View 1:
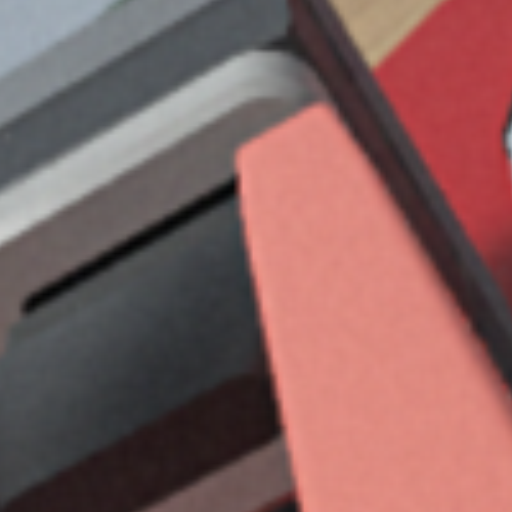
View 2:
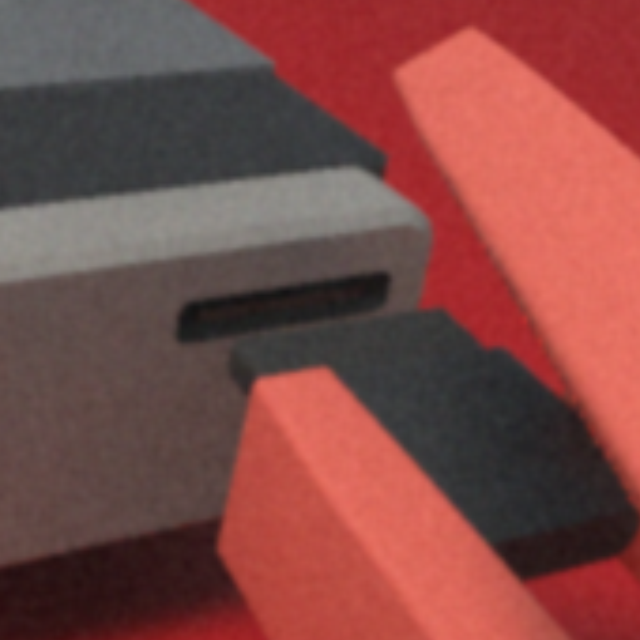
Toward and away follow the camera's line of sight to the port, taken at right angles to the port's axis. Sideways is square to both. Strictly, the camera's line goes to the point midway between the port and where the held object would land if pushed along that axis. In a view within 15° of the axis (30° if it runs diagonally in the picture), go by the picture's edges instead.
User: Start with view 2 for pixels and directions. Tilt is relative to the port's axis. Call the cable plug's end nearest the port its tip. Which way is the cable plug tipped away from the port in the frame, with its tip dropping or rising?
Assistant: rising

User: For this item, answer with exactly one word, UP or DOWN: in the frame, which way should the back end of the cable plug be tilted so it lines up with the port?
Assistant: UP

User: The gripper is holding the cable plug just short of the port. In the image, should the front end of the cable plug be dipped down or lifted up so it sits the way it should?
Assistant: down

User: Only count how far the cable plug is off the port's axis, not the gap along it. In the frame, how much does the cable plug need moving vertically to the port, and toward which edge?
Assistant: 1.2 mm, toward the bottom edge

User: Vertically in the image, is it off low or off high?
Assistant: High

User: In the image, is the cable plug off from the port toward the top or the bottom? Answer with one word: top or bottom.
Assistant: top

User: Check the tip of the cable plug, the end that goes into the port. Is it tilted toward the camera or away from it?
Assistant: Toward the camera

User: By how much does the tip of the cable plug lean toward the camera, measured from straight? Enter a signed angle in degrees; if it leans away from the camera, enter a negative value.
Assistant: 2.3°

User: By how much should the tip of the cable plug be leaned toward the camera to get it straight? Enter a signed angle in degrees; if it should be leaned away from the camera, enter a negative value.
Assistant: -2.3°

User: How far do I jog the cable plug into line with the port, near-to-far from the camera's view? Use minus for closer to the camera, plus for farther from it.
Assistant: +0.8 mm

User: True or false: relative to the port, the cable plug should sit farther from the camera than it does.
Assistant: True
